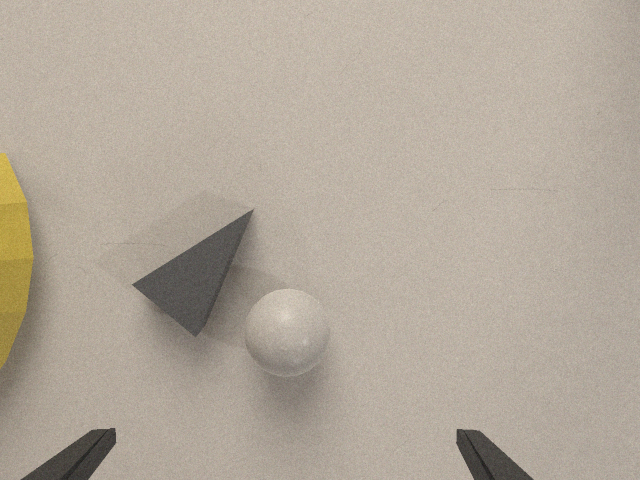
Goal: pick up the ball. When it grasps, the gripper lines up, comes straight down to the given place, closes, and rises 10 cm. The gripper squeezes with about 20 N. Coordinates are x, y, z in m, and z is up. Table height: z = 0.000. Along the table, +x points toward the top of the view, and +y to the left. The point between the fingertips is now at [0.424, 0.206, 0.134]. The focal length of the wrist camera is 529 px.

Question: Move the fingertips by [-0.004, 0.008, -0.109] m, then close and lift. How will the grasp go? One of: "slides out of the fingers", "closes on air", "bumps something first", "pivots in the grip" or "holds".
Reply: holds

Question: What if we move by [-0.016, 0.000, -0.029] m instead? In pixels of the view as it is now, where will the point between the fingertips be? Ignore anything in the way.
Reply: [292, 436]

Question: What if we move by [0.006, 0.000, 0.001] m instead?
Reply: [285, 417]

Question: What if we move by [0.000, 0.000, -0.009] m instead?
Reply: [288, 419]

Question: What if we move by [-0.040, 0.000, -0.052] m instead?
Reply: [295, 466]

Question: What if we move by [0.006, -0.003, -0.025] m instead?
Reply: [301, 378]

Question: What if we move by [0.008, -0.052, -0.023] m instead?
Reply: [453, 376]
